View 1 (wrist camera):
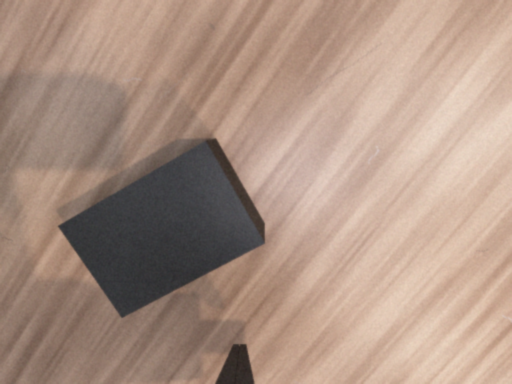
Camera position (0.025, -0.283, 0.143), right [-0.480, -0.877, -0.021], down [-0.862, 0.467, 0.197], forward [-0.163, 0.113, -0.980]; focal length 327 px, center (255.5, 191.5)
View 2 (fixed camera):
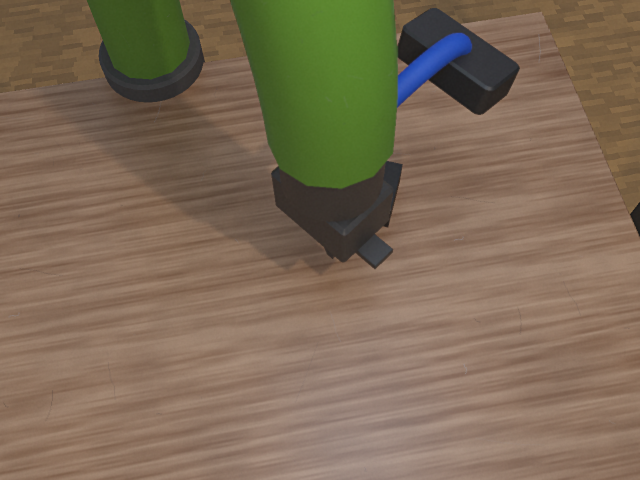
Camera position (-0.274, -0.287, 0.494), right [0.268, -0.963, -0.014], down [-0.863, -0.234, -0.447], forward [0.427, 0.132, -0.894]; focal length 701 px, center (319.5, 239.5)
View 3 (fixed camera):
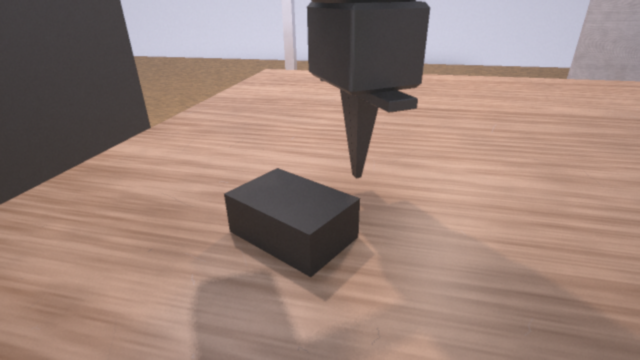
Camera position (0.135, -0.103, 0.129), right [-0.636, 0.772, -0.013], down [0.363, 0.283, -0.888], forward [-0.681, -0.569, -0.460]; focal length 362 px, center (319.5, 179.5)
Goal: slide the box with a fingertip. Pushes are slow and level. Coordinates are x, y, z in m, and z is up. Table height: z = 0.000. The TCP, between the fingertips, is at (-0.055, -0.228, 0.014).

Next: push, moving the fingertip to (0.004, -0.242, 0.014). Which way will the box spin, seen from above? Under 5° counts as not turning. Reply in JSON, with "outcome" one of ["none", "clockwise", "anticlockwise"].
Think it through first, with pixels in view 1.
The push goes from (239, 347) to (198, 222).
In view 1, it goes mostly up.
The center of mass is at (170, 224).
The push's line passes right of the center of mass.
Pushing up, right of the center of mass, turns it counterclockwise.
Answer: {"outcome": "anticlockwise"}
